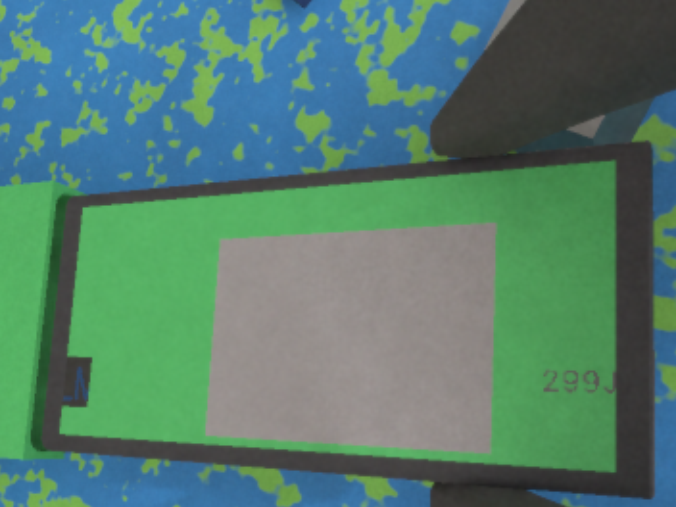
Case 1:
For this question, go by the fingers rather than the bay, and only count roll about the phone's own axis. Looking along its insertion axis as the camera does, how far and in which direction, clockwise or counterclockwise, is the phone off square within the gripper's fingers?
It's 8.8° clockwise off square in the fingers.
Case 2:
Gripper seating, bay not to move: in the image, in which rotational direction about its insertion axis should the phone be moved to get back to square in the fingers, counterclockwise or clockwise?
Counterclockwise
